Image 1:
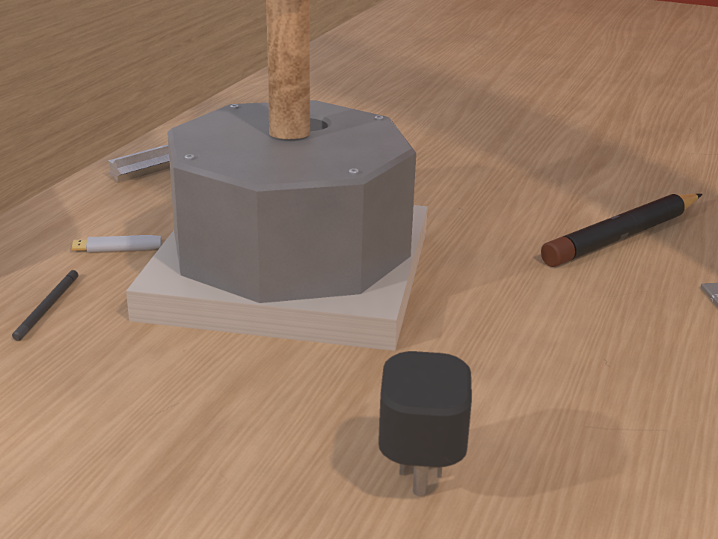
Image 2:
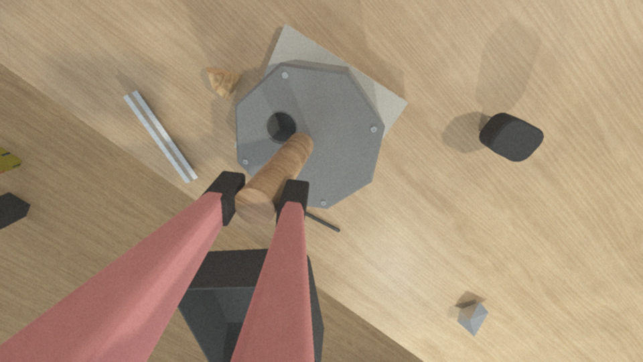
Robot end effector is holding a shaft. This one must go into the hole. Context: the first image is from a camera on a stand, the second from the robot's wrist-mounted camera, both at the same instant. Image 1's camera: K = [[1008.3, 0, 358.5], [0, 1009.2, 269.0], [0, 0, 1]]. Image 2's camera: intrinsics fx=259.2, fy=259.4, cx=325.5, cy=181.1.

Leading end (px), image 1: (289, 133)
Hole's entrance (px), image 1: (305, 122)
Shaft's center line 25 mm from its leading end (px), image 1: (288, 76)
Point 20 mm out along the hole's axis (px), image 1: (305, 79)
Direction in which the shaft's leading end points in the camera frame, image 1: [-0.01, 0.92, 0.40]
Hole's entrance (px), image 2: (280, 127)
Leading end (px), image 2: (301, 144)
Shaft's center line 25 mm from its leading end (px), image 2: (291, 157)
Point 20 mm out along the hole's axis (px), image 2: (273, 136)
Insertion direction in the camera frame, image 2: [0.08, -0.46, 0.89]
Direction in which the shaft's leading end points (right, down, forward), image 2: [0.15, -0.44, 0.89]
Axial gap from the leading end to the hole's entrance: 0.8 mm
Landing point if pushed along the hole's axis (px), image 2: (301, 144)
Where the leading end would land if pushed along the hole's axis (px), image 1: (289, 134)
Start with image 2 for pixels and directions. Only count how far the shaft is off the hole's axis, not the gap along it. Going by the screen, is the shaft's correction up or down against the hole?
The correction is up on the screen.
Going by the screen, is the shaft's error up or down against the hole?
The error is down on the screen.
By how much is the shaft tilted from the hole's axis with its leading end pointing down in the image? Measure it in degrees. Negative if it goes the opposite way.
1
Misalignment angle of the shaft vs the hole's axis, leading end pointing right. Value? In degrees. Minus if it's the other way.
4
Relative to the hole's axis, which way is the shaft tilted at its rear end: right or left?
Left
